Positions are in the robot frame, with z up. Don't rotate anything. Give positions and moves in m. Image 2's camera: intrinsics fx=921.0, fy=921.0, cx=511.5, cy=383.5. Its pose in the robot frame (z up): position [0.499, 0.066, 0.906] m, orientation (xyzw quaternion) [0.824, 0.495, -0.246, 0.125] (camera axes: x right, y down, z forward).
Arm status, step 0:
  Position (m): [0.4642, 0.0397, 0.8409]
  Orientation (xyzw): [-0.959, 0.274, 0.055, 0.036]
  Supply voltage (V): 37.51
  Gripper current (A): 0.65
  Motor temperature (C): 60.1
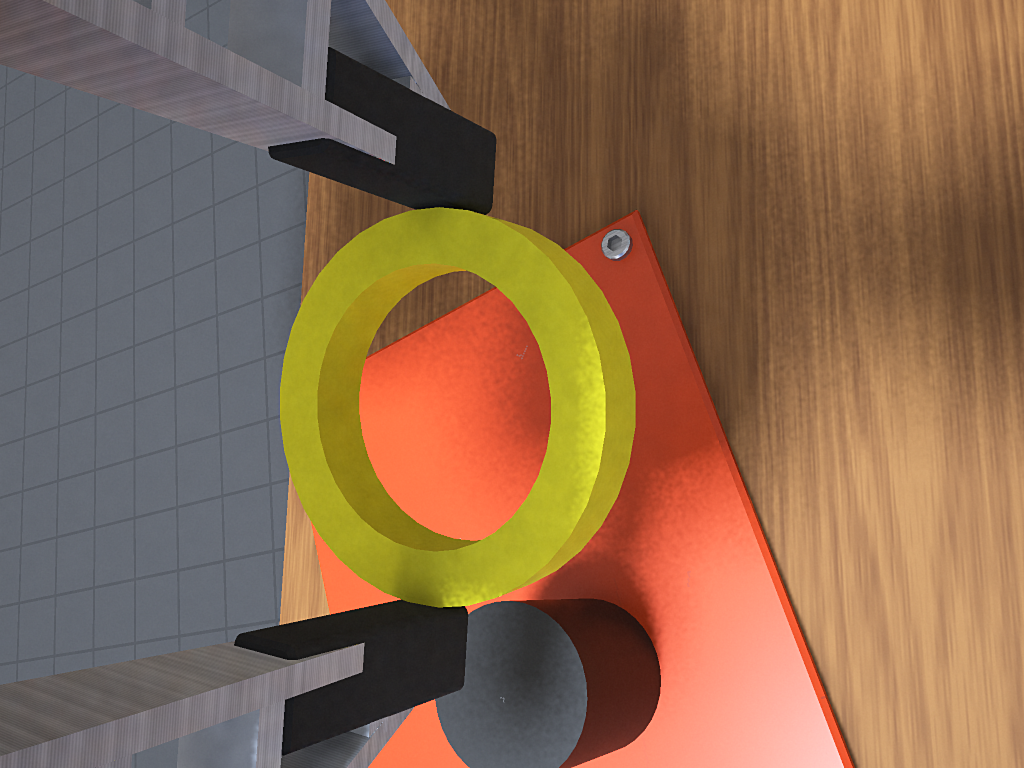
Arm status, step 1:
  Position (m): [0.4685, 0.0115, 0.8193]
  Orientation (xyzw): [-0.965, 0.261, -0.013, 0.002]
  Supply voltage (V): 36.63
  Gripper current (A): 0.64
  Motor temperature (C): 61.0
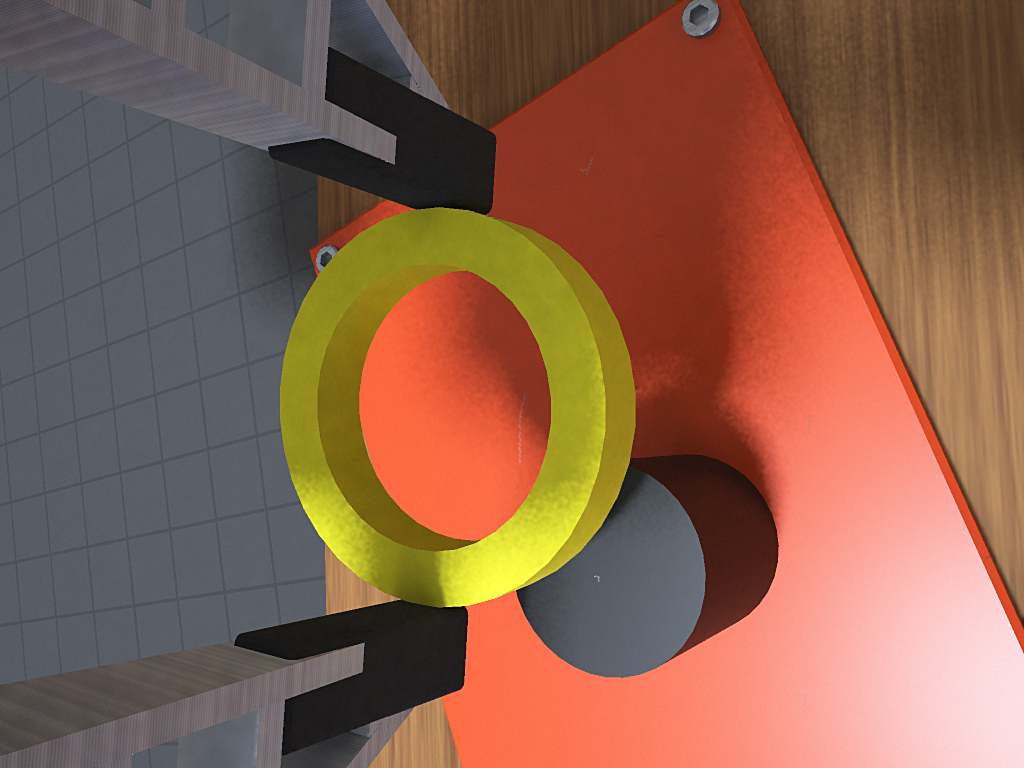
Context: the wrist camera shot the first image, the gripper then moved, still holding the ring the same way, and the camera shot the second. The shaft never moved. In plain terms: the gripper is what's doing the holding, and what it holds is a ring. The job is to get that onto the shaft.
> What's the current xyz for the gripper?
[0.4685, 0.0115, 0.8193]
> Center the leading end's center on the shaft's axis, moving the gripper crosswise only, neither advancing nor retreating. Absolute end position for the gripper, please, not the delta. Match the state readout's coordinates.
[0.4914, 0.0134, 0.8193]
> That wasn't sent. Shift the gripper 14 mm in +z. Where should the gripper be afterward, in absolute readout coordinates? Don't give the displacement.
[0.4685, 0.0115, 0.8333]
